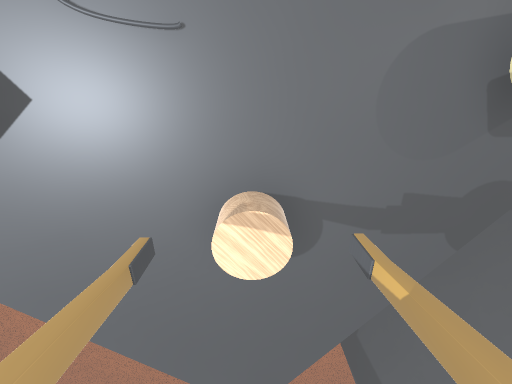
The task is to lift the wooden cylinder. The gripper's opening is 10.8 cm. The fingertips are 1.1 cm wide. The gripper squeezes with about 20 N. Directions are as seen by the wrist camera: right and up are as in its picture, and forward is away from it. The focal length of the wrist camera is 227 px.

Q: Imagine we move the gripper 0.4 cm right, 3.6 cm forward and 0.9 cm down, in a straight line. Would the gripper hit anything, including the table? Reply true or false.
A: false

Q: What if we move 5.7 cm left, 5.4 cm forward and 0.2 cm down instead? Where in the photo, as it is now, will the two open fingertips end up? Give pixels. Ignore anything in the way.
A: [112, 232] and [250, 230]

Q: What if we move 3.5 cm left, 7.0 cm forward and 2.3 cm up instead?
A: [149, 199] and [275, 197]

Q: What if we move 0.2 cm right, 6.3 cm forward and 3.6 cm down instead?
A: [190, 272] and [320, 269]

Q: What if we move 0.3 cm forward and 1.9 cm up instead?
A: [156, 210] and [347, 206]
